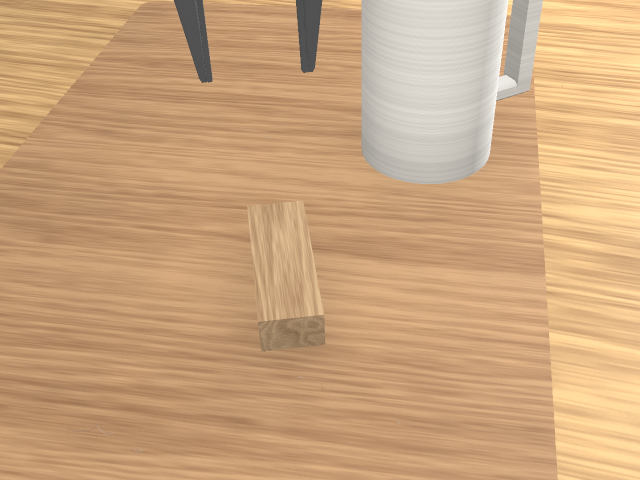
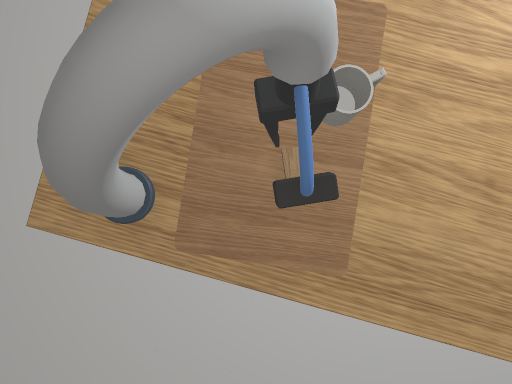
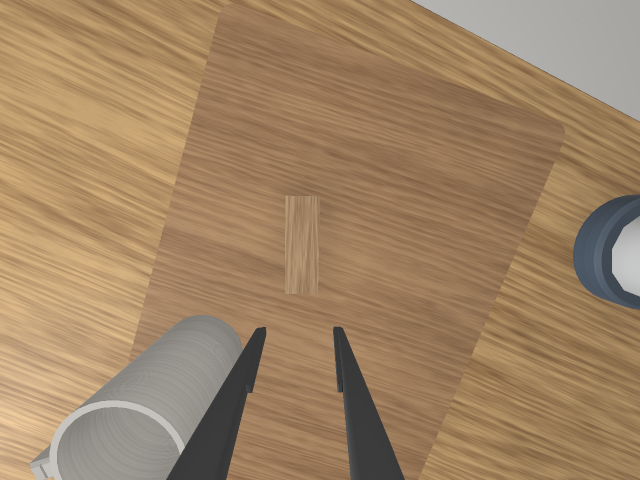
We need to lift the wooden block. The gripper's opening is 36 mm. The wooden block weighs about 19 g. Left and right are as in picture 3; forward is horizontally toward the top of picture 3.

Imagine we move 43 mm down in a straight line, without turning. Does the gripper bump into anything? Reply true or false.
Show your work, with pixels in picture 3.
Path of the gripper's tip: (299, 329) to (303, 301)
Height above the table: 82 mm to 39 mm
Nothing is in the way.
Answer: false
